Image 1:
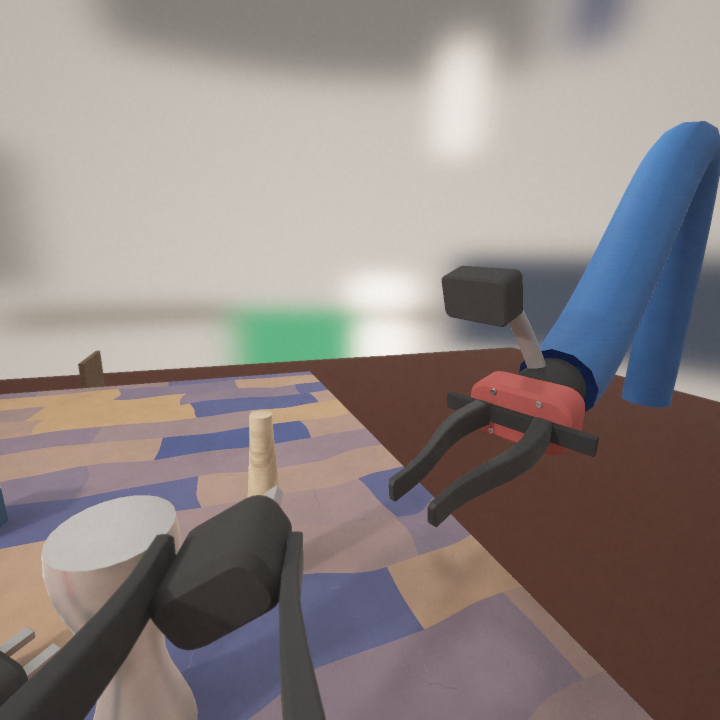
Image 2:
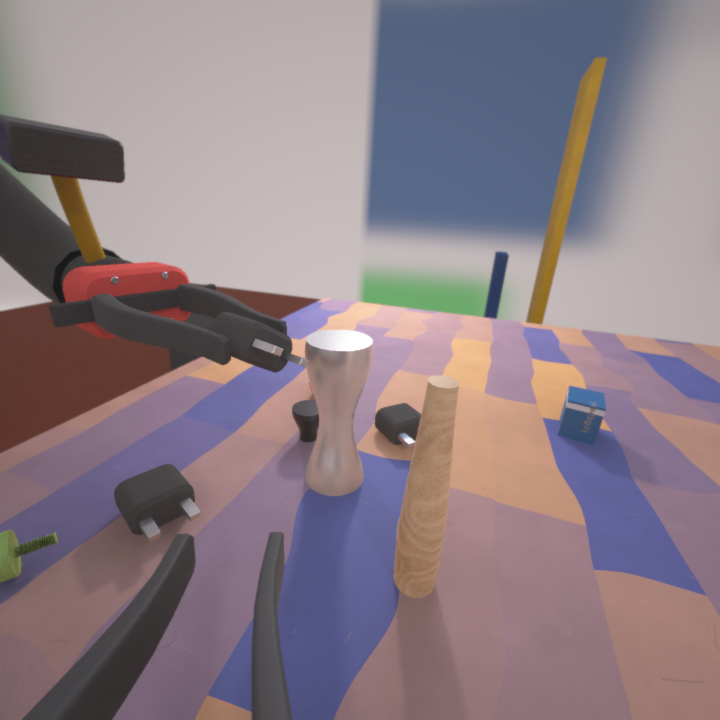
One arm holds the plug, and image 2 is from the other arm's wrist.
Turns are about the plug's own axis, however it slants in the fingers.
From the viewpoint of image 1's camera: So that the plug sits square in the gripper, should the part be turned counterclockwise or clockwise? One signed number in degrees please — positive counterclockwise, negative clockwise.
-32

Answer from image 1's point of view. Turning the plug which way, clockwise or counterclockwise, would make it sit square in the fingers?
Clockwise

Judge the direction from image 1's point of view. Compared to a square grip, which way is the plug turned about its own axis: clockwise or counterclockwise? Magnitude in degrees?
Counterclockwise, 32°

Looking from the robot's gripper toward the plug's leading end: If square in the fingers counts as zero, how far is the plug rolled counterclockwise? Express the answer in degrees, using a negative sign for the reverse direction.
32
